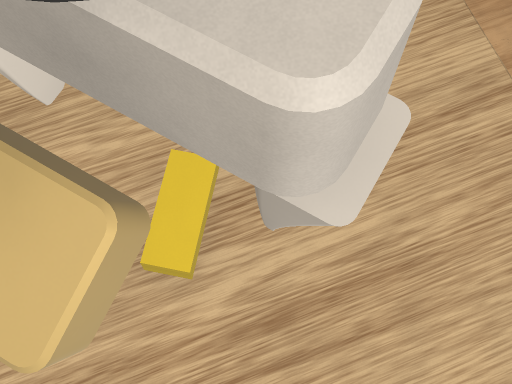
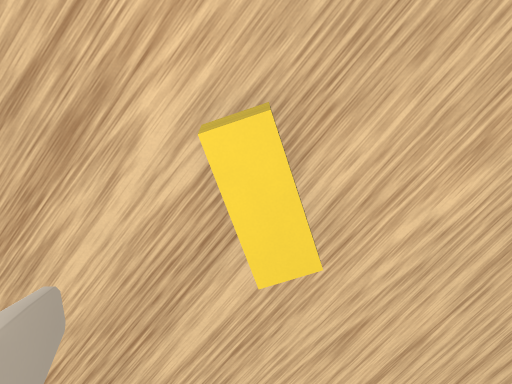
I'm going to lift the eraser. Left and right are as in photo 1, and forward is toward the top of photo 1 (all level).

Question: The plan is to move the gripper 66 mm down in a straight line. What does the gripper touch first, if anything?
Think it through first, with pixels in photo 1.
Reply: Path of the gripper's tip: (162, 153) to (179, 211)
Height above the table: 58 mm to -8 mm
After 59 mm, a finger hits the table at (85, 163).
Answer: The table
